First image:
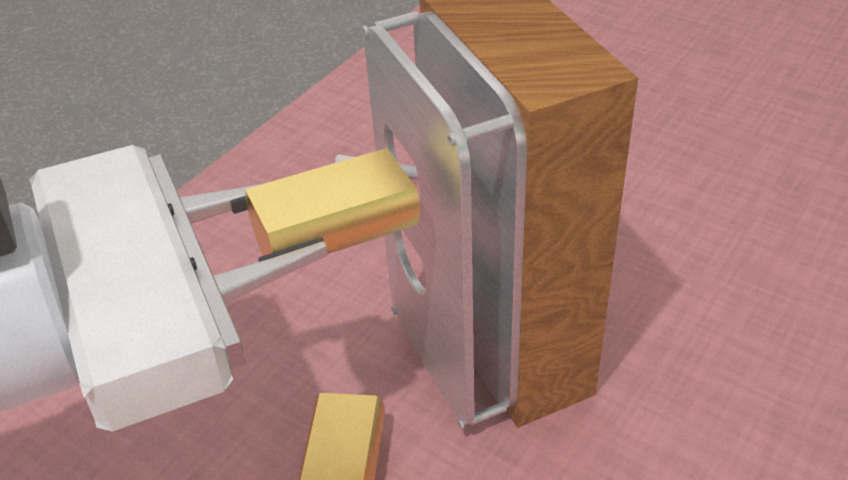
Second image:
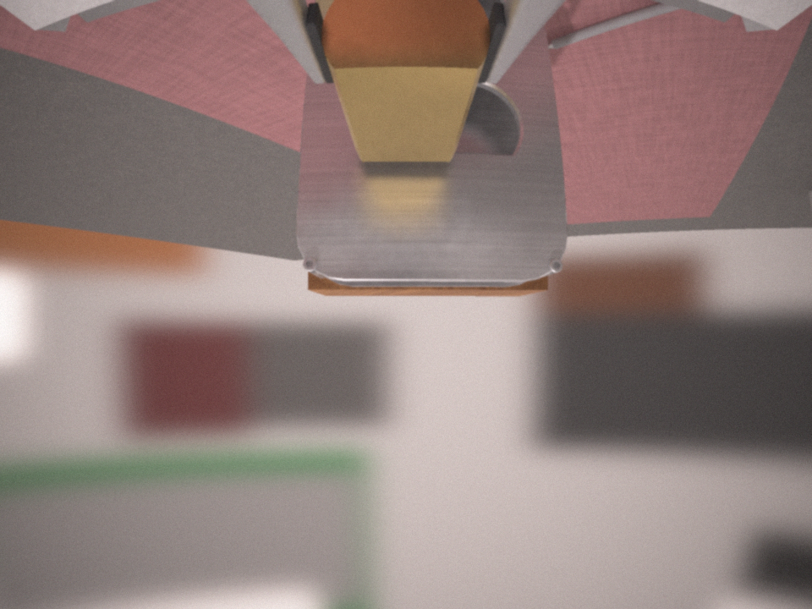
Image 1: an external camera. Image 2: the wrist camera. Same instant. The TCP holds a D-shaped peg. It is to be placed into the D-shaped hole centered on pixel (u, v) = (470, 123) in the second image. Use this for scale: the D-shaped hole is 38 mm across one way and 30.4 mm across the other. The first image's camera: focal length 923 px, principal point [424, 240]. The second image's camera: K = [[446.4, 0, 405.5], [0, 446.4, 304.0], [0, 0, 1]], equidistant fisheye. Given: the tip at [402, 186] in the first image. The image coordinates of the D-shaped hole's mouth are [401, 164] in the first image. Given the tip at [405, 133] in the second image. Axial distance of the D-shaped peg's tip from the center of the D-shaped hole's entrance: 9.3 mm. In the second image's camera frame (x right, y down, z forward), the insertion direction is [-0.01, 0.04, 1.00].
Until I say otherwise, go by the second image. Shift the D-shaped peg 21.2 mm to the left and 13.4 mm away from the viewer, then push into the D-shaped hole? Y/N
No. That move goes the wrong way. Swing the D-shaped peg's back end 2 degrees away from the viewer, pivoting on its tip. Move the D-shaped peg 21.2 mm to the right and 13.4 mm away from the viewer. Then guide it straight in.
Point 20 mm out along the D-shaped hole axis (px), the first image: [359, 178]
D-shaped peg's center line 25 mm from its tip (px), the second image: [405, 101]
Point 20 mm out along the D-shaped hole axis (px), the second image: [479, 97]
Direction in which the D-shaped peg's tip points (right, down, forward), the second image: [0.00, 0.00, 1.00]
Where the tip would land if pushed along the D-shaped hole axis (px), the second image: [405, 144]
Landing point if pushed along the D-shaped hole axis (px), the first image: [422, 179]
